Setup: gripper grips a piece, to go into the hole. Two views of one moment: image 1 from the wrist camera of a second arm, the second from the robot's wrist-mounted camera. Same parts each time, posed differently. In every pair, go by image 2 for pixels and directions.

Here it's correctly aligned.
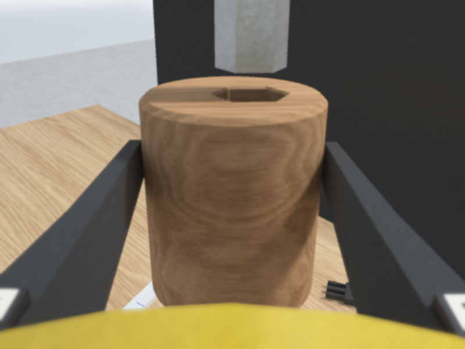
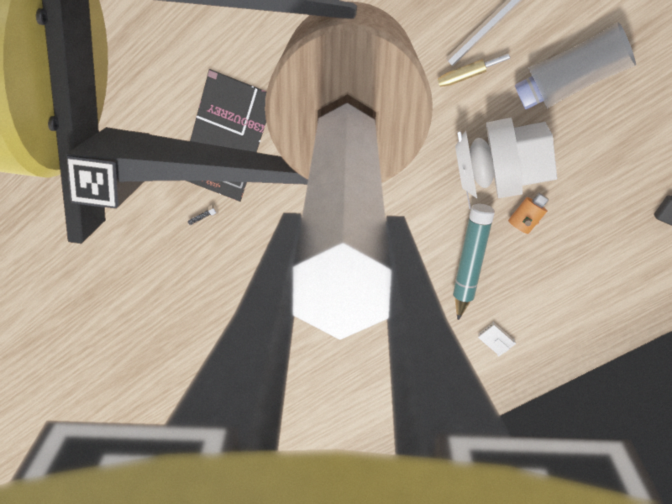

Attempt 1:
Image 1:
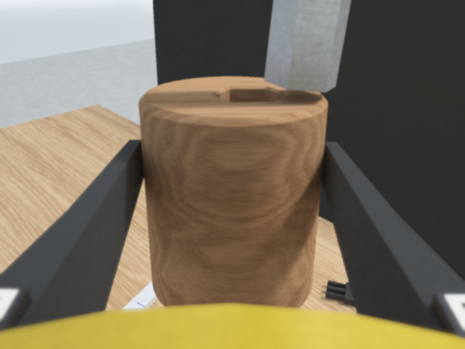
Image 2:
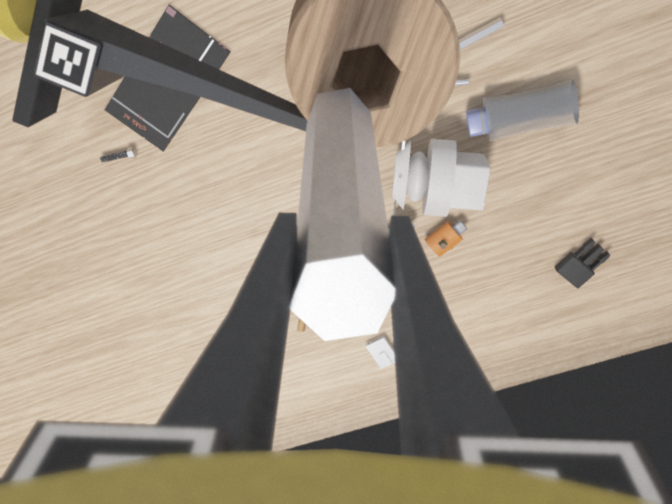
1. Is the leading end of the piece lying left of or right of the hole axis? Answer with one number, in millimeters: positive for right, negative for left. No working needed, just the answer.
-8.2
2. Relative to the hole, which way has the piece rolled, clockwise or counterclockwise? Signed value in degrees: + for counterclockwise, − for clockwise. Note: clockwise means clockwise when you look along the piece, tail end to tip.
-1
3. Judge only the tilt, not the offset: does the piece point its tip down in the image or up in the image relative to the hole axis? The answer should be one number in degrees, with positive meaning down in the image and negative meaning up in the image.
-4
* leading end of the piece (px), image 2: (338, 118)
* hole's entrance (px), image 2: (366, 79)
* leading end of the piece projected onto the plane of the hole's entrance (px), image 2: (338, 115)
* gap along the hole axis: 3.5 mm

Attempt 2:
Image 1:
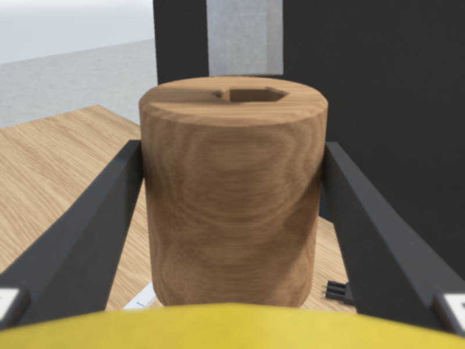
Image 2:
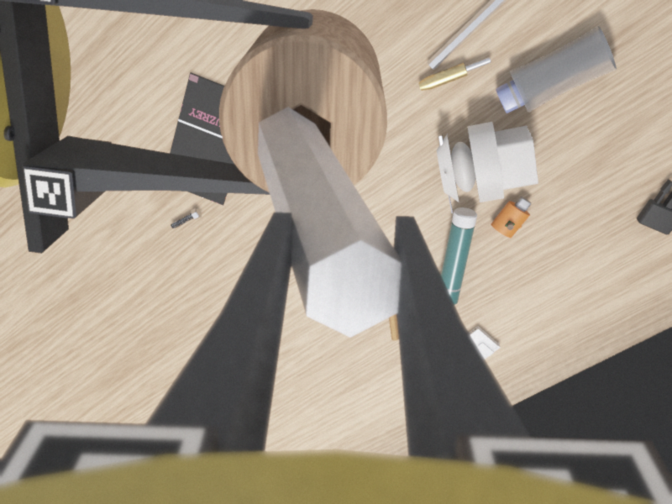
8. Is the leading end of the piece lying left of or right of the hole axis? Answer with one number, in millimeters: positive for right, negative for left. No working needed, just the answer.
-4.3
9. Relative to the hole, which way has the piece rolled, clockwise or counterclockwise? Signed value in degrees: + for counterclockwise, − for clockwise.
-3
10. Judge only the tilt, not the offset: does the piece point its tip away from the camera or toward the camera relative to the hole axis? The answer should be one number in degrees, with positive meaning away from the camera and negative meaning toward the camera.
+4
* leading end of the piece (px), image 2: (286, 139)
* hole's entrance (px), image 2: (301, 138)
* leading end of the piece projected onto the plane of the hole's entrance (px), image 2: (288, 133)
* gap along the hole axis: 5.7 mm

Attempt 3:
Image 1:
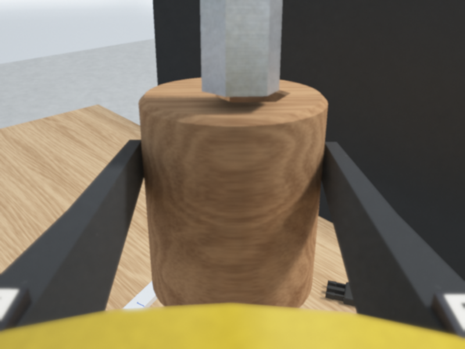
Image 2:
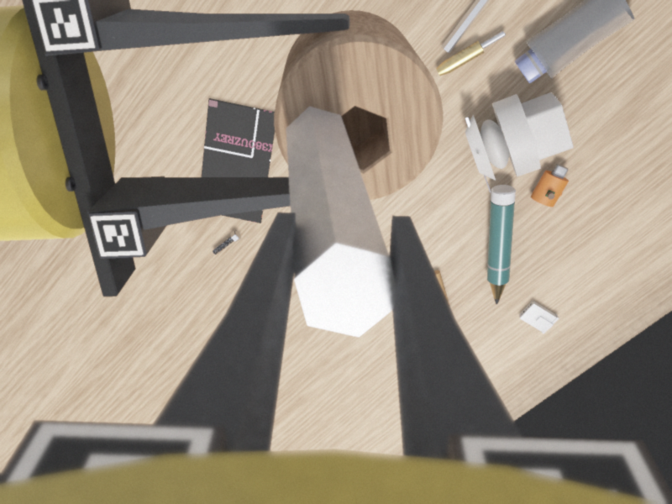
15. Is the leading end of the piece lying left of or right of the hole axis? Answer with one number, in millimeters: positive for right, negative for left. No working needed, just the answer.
-12.7
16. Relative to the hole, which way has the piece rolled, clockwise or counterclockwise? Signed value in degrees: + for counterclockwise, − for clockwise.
+4
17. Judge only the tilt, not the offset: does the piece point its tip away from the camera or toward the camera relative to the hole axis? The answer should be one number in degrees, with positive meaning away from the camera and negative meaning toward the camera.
0
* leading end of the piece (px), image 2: (316, 137)
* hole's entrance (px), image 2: (359, 139)
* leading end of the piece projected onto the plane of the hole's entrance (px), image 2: (317, 133)
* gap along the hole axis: 3.6 mm

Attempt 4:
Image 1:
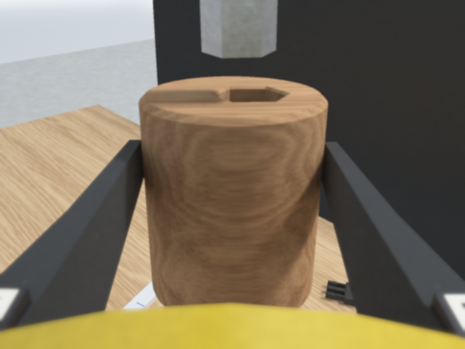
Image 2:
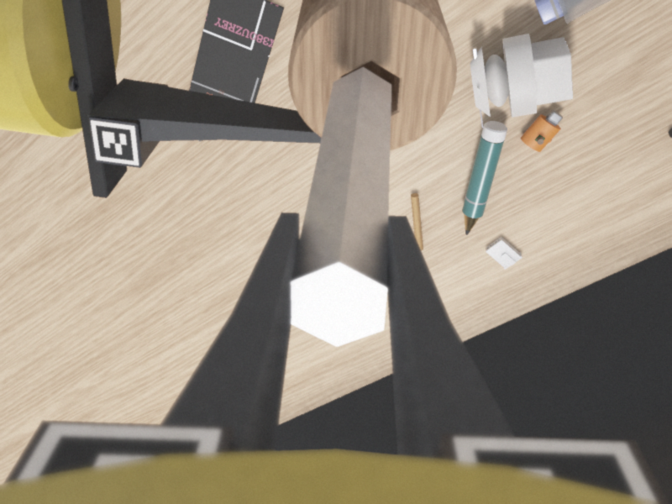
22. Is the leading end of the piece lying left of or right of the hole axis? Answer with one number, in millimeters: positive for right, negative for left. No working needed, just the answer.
-2.4
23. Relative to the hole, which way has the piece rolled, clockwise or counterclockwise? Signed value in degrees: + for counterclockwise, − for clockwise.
0
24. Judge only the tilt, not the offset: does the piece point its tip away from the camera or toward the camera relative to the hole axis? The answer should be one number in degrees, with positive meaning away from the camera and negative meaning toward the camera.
+1
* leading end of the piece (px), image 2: (361, 99)
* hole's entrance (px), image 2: (369, 94)
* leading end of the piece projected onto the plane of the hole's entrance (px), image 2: (361, 83)
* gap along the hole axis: 11.7 mm

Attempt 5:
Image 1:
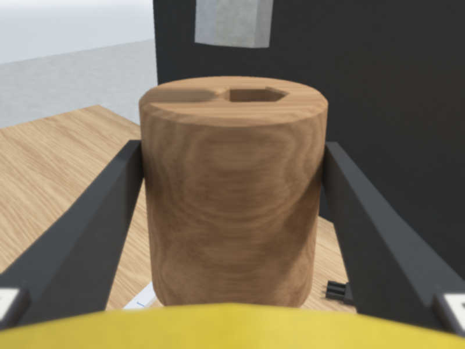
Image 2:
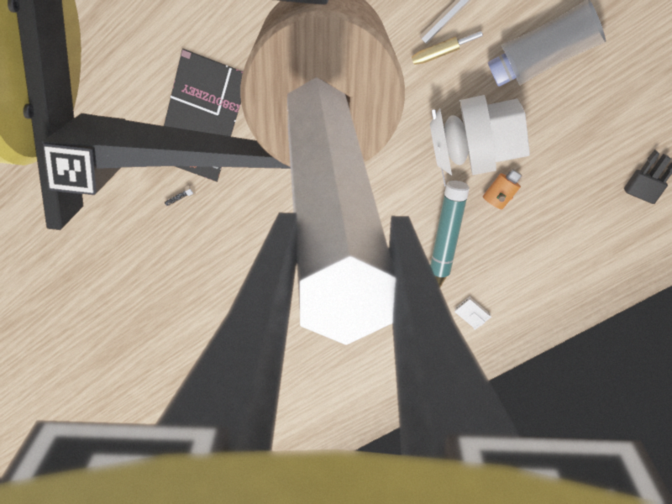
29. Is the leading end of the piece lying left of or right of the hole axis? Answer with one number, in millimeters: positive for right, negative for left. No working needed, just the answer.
-1.6
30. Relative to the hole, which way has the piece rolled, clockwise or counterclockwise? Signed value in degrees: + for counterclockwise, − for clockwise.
0
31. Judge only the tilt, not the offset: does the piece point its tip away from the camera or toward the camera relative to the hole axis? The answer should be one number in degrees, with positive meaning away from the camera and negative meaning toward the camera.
-4
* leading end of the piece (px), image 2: (316, 109)
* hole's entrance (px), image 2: (321, 113)
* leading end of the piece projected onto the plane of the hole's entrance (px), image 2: (316, 96)
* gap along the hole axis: 13.2 mm
